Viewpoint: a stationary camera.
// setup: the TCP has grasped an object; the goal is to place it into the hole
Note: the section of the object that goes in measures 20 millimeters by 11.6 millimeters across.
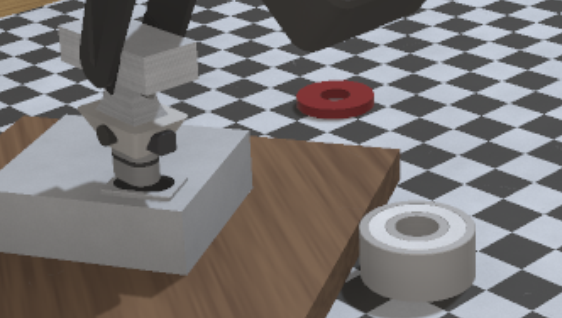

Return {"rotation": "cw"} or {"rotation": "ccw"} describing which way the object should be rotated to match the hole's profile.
{"rotation": "ccw"}
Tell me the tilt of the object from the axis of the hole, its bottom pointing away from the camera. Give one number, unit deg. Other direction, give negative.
-1
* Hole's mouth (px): (144, 182)
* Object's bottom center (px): (137, 176)
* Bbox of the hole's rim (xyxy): [116, 173, 171, 191]
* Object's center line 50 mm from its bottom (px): (125, 42)
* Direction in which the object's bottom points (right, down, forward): [0.05, 0.96, 0.29]
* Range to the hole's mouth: 48.2 cm
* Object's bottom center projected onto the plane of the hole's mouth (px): (137, 181)
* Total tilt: 1°
